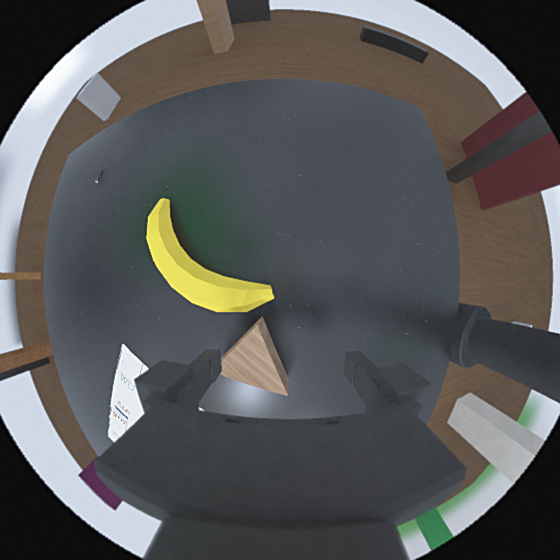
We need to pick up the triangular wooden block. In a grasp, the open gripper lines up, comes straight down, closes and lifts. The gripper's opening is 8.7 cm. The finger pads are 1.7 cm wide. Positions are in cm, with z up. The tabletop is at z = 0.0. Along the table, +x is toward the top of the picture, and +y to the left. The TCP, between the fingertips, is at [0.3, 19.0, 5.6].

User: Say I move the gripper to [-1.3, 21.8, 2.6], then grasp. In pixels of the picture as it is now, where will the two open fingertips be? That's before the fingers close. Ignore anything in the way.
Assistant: [204, 359] and [301, 365]

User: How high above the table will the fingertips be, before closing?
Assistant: 2.6 cm

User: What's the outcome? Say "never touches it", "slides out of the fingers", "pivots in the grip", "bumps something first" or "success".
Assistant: success

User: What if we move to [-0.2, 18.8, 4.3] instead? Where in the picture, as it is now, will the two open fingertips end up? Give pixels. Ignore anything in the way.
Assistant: [229, 359] and [341, 360]

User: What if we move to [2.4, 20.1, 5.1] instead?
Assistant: [207, 328] and [330, 332]

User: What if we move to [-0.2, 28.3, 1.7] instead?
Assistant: [153, 338] and [229, 348]

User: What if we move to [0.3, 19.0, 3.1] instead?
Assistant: [230, 348] and [335, 349]

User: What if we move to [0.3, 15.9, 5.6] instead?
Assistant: [264, 363] and [382, 357]

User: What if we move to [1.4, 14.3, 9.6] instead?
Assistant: [289, 377] and [434, 359]

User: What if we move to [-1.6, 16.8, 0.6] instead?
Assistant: [261, 358] and [349, 356]

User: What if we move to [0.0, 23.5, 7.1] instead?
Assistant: [159, 363] and [281, 378]
